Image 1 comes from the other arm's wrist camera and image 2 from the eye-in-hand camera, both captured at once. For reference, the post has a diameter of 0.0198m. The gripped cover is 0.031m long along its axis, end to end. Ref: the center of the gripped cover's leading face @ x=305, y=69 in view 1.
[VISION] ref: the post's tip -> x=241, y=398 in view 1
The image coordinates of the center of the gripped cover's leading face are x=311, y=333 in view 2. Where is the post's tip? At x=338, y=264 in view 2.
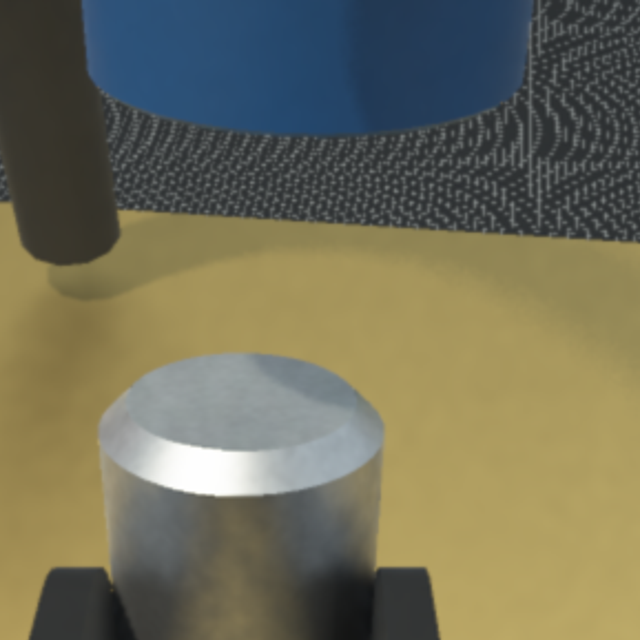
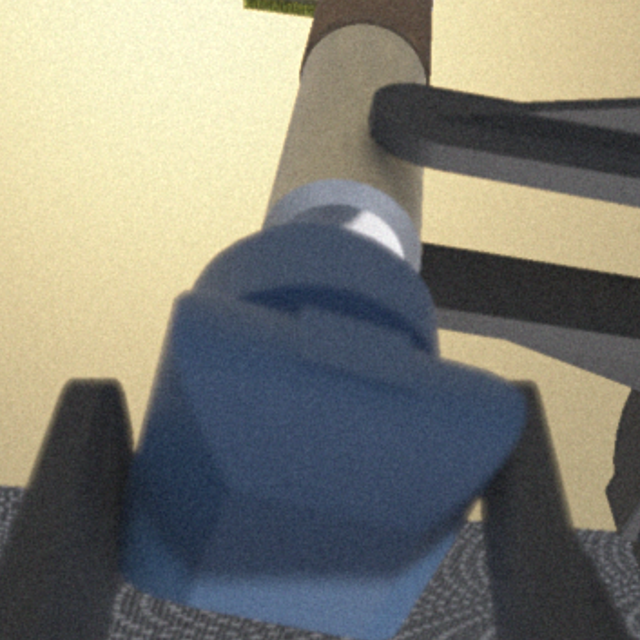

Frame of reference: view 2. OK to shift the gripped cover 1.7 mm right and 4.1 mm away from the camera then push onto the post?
Not yet. Swing the gripped cover's tail end 4.1° left, pivoting on its leading end. Then make that move, and push it straight on.
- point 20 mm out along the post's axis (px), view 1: x=237, y=78
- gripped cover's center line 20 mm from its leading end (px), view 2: x=305, y=470
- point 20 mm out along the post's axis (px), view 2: x=323, y=366
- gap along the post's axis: 20.2 mm
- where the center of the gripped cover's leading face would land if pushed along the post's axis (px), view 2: x=328, y=231
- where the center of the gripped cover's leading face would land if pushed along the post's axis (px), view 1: x=299, y=387
